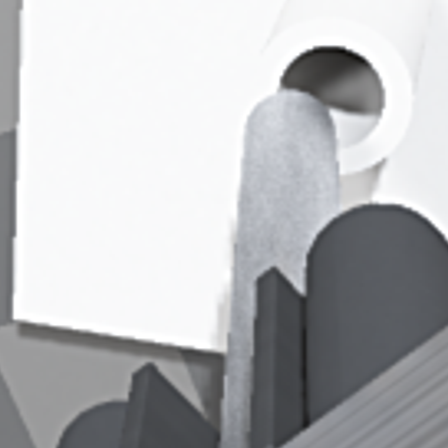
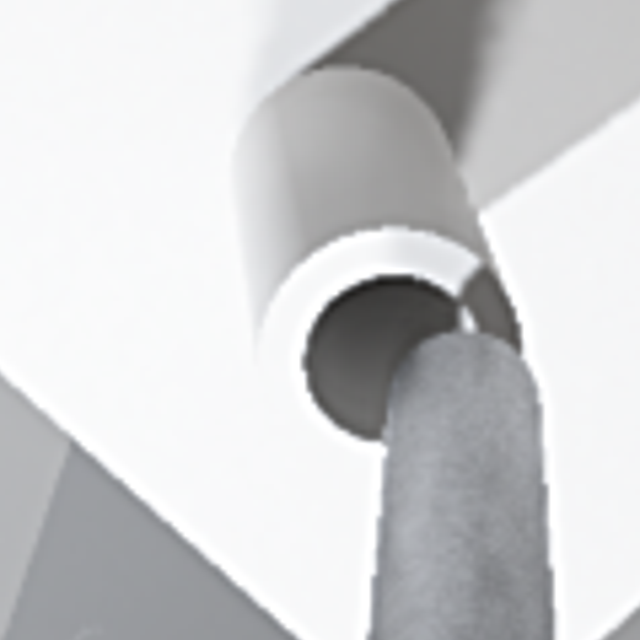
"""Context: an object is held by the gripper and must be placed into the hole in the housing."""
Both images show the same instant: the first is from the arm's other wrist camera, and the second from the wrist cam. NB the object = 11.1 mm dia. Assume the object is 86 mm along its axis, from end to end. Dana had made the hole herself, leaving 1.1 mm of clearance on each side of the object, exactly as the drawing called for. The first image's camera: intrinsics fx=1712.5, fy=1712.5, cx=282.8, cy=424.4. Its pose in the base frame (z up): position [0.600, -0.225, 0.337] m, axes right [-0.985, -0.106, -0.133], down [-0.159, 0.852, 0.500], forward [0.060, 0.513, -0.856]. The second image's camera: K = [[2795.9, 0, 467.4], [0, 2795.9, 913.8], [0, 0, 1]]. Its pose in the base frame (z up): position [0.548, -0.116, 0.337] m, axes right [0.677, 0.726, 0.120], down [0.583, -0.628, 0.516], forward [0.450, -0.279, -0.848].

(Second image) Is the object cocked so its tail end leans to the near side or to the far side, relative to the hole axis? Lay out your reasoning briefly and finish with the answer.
If it were straight, the object would be seen about 22° from end-on
It's seen about 18° from end-on
Its tail end leans 22 - 18 = 4° to the near side, so its leading end points to the far side
=> Near side
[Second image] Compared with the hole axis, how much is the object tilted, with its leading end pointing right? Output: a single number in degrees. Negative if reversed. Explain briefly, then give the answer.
Leading end at (465, 406)
30 mm back along its center line: (463, 554)
If it were straight, that would be at (521, 578)
The difference has a component of 49.3 px left
At about 15.92 px/mm, that's 49.3 / 15.92 = 3.1 mm
Its tail end leans asin(3.1 / 30) = 6° that way, so its leading end points right
=> 6
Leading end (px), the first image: (289, 136)
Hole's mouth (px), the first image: (331, 97)
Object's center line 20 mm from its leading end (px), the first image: (289, 195)
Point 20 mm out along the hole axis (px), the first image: (311, 158)
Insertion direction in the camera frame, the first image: [0.13, -0.50, 0.86]
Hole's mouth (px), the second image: (391, 360)
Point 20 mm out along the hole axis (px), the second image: (420, 462)
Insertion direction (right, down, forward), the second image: [-0.12, -0.52, 0.85]
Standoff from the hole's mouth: 7.4 mm
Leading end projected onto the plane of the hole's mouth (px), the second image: (453, 370)
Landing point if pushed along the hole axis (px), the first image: (297, 114)
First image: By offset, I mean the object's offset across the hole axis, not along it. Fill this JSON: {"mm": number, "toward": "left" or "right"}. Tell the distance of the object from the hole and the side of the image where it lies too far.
{"mm": 3.2, "toward": "left"}
